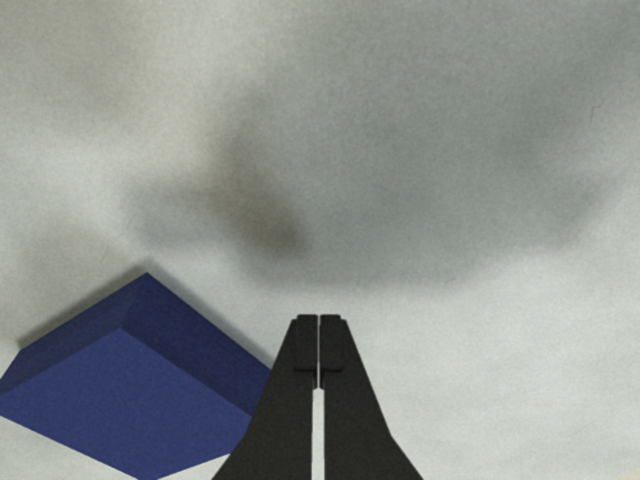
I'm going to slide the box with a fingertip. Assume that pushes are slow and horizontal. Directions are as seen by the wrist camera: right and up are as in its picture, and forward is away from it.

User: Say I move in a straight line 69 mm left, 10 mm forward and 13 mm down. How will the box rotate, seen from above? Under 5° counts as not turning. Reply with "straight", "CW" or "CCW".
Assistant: CCW

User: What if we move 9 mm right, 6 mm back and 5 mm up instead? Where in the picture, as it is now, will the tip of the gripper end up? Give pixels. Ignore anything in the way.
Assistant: (355, 309)
